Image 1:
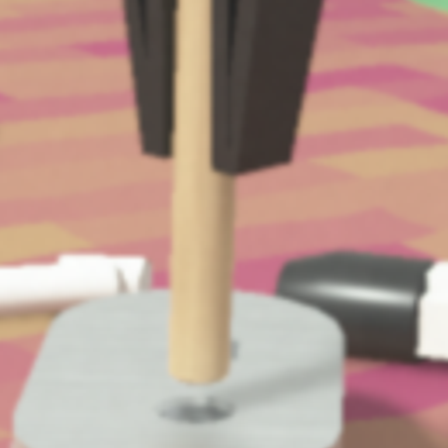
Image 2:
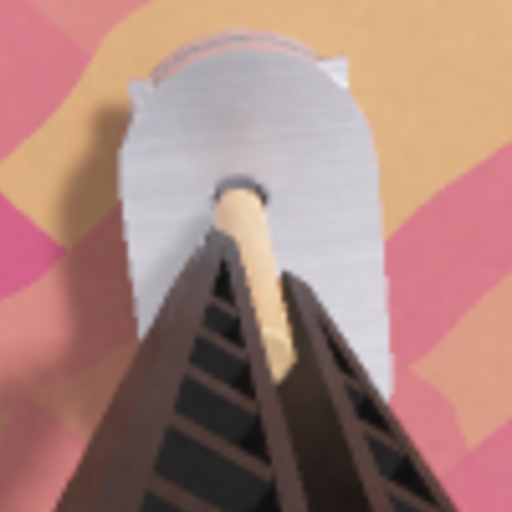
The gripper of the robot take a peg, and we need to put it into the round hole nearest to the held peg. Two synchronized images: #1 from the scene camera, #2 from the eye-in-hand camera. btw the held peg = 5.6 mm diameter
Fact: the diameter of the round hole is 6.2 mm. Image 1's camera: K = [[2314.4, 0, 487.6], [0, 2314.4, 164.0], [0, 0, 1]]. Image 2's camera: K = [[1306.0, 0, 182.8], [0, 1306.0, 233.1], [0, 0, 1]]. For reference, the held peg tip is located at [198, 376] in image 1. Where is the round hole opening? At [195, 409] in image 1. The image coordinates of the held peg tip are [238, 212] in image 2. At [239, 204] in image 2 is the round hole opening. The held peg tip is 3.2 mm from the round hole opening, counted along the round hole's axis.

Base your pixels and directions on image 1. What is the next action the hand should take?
It's lined up and straight, so guide it straight in.

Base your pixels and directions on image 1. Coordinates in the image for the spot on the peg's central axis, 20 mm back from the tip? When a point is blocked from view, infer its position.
[205, 163]

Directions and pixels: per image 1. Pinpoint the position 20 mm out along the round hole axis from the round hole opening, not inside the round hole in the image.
[201, 198]

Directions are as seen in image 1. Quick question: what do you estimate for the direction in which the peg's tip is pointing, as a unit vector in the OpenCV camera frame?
[-0.06, 0.97, 0.23]

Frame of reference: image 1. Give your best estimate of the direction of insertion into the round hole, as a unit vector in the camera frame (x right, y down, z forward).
[-0.06, 0.97, 0.23]

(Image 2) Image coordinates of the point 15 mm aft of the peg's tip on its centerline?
[245, 256]

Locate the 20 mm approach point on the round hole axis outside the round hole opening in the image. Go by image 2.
[248, 262]

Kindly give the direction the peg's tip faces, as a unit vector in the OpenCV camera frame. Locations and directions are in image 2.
[0.00, -0.31, 0.95]

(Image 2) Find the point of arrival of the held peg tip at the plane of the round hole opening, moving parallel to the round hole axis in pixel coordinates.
[237, 204]

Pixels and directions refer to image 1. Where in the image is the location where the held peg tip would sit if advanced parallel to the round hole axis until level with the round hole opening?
[197, 409]
